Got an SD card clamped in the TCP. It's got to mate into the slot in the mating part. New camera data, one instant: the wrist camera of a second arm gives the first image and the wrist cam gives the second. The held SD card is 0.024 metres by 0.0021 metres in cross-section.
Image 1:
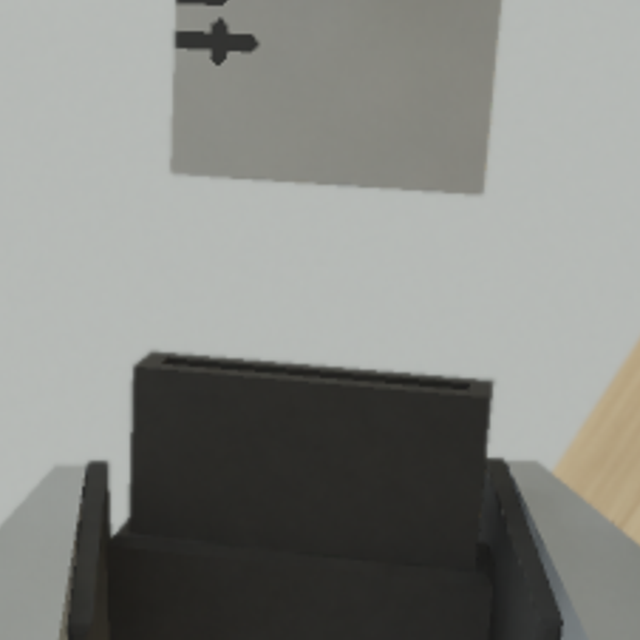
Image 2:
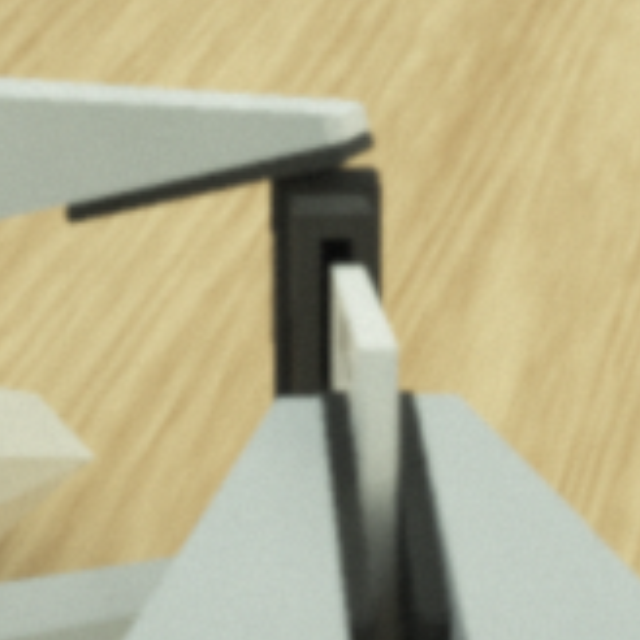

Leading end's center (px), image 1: (325, 183)
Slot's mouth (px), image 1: (314, 373)
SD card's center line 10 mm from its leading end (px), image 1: (334, 47)
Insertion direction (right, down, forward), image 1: [-0.05, 0.96, 0.29]
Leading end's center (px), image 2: (349, 434)
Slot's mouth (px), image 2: (337, 393)
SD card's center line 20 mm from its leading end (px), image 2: (366, 504)
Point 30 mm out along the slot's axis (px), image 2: (361, 486)
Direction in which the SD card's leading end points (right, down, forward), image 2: [-0.01, -0.21, 0.98]
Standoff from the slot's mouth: 14.8 mm
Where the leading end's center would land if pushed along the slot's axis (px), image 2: (338, 393)
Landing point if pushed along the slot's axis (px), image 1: (314, 373)
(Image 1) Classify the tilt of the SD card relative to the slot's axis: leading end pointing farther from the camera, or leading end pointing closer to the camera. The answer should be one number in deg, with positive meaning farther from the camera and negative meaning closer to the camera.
0
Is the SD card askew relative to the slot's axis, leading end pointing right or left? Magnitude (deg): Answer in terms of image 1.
0°
